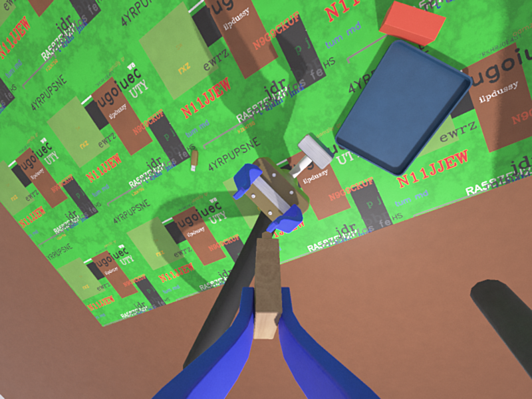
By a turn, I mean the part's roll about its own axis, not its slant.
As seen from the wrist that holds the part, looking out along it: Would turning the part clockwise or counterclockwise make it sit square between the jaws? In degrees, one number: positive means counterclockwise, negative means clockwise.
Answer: 3

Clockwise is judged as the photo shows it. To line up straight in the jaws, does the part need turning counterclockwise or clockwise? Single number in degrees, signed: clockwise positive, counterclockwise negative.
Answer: -3
